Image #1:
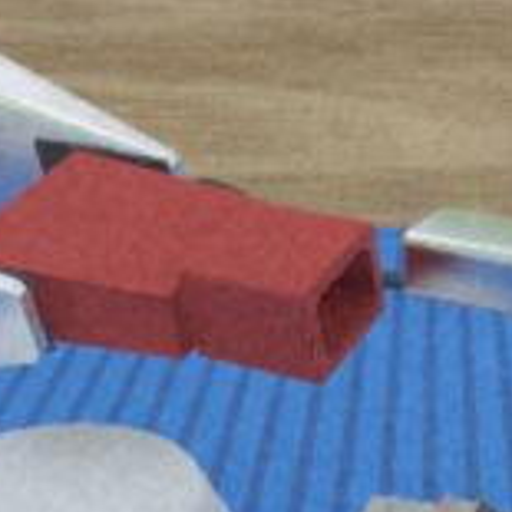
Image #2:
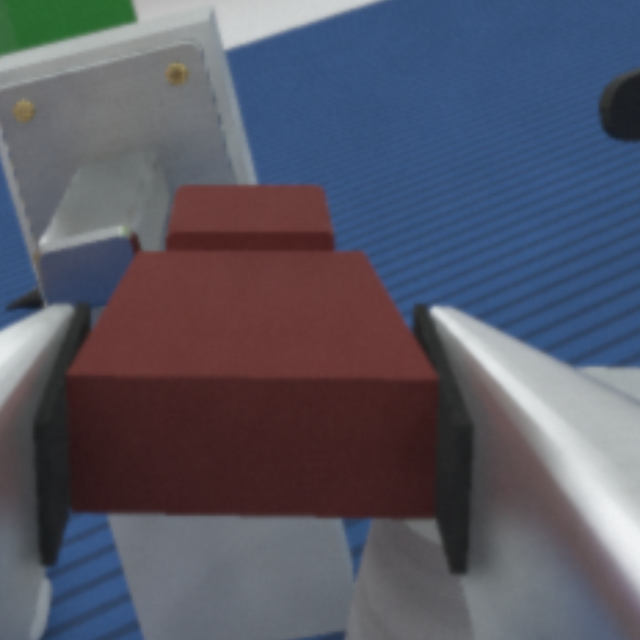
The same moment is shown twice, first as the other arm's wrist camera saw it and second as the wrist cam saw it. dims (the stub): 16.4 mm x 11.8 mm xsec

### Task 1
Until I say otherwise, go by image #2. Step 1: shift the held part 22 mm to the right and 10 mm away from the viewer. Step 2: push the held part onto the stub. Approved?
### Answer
Not yet. That move goes the wrong way. Roll the held part 13° anticlockwise, as seen from its rear end. Move the held part 22 mm to the left and 10 mm away from the viewer. Then guide it straight on.
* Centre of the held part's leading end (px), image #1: x=348, y=303
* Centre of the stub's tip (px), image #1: x=420, y=249
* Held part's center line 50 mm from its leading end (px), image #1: x=88, y=249
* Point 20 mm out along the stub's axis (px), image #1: x=317, y=231
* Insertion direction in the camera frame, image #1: [0.89, 0.20, -0.40]
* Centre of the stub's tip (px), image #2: x=90, y=273
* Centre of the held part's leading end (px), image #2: x=250, y=240
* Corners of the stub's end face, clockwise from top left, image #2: x=37, y=254, x=127, y=233, x=144, y=292, x=54, y=312
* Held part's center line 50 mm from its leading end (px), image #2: x=250, y=386
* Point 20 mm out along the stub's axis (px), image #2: x=72, y=323
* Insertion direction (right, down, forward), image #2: [0.07, -0.25, 0.97]
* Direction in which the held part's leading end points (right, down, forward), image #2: [0.07, -0.25, 0.97]
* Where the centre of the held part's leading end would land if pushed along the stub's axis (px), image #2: x=250, y=240
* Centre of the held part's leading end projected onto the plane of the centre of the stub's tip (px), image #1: x=348, y=303
